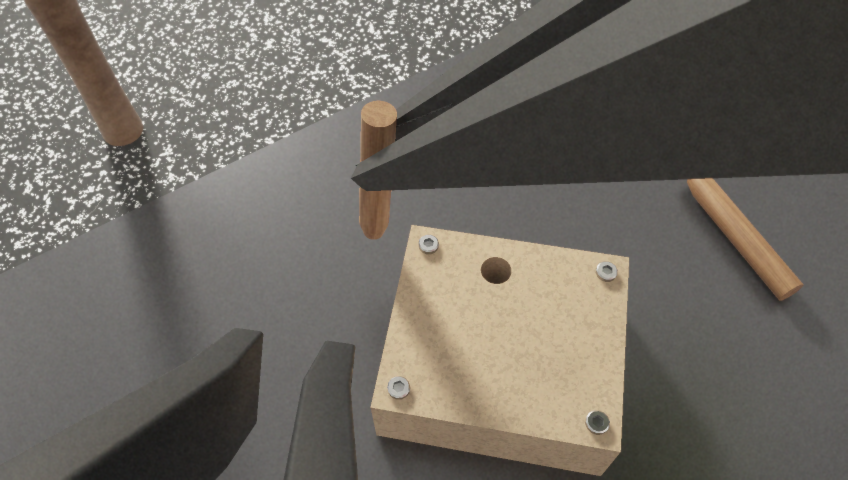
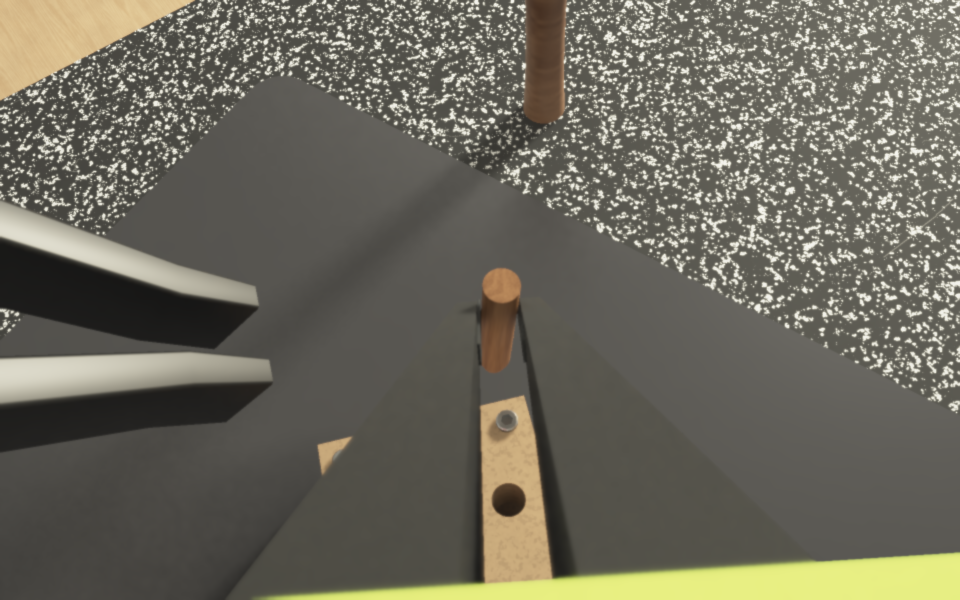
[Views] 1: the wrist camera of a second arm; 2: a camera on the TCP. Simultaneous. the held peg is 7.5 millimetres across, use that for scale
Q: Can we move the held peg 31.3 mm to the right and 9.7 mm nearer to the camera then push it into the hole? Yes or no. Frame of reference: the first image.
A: No. Swing the held peg's tail end 5.2 degrees to the left and 2.5 degrees nearer to the camera, pivoting on its tip. Then make that move, and push it straight in.
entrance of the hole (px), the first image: [496, 270]
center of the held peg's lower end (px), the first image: [373, 231]
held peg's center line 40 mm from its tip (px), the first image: [378, 125]
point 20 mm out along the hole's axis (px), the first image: [502, 228]
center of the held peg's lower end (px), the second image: [493, 363]
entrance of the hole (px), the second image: [508, 499]
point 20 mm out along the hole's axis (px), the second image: [506, 473]
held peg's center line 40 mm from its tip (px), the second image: [500, 292]
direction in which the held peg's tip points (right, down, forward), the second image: [-0.02, 0.42, 0.91]
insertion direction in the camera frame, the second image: [0.05, 0.47, 0.88]
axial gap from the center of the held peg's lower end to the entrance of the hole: 2.5 mm
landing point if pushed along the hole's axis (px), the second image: [494, 367]
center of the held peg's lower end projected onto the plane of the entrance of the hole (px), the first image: [374, 236]
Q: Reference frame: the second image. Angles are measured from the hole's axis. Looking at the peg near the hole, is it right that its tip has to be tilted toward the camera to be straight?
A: Yes
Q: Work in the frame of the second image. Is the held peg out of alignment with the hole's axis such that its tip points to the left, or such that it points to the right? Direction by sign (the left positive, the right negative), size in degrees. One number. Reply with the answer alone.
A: 4.0
